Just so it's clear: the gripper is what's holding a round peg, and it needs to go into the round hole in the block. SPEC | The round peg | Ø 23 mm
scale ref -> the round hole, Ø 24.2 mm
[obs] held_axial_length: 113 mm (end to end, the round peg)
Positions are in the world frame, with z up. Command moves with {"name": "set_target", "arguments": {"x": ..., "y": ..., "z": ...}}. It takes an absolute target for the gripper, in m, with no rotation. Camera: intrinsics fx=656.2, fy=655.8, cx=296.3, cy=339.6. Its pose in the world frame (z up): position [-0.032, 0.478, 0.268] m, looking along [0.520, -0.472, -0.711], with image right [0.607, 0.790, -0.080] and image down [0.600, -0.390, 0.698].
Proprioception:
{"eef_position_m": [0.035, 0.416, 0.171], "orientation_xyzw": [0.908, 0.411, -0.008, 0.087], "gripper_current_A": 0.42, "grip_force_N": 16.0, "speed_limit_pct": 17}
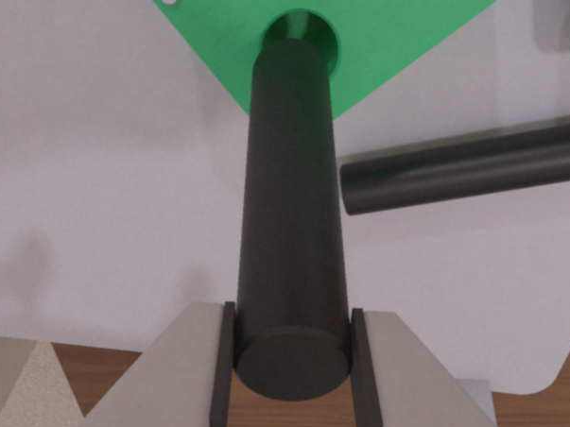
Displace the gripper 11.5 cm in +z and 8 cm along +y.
{"name": "set_target", "arguments": {"x": 0.035, "y": 0.496, "z": 0.286}}
